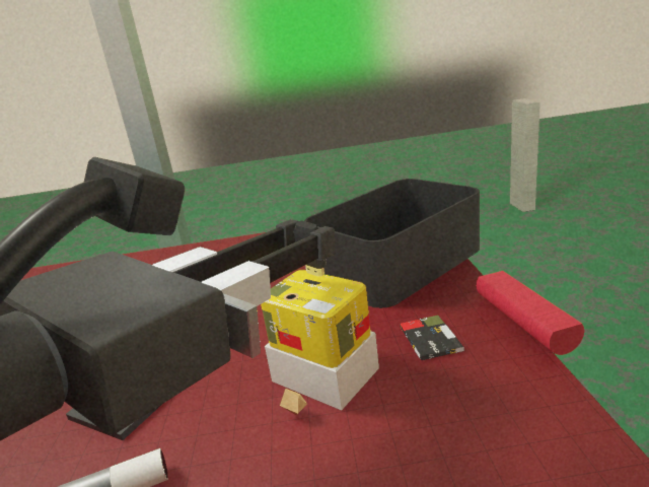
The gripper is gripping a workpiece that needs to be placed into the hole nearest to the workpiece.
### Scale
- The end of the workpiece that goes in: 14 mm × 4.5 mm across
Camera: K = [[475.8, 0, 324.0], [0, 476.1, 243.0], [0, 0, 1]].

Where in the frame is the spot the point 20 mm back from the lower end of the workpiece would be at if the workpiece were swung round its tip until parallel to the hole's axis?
[310, 247]

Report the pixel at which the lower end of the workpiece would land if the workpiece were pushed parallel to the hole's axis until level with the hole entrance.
[316, 283]

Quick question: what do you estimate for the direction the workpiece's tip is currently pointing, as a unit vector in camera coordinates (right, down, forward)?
[0.13, 0.82, 0.56]

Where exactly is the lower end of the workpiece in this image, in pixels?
[314, 273]

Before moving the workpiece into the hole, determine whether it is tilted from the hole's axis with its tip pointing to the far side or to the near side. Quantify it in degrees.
12° to the far side

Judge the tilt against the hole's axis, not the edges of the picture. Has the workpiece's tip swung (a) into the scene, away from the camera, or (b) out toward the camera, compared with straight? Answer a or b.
a

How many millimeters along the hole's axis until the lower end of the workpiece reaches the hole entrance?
8.0 mm

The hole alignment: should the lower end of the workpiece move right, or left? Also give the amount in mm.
3.2 mm left

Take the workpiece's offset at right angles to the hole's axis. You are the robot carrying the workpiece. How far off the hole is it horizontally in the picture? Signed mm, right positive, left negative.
+3.2 mm

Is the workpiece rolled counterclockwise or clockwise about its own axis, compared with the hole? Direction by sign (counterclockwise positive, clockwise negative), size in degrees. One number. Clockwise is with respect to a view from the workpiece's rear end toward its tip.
0

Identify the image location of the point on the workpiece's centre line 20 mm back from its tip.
[310, 250]

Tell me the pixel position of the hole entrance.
[311, 282]
